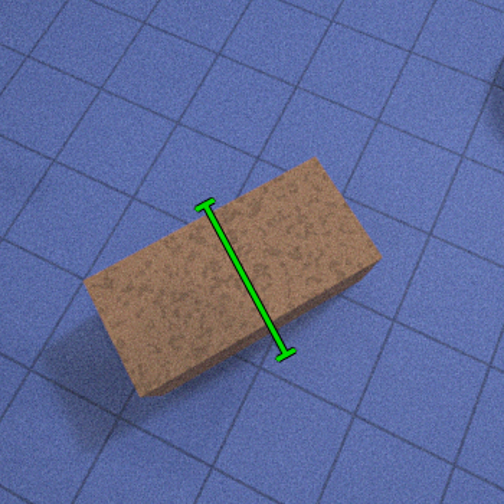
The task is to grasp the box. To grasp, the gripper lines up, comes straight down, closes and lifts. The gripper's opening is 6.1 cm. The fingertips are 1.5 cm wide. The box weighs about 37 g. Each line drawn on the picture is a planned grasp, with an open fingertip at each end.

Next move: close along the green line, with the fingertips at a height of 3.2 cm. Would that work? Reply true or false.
true
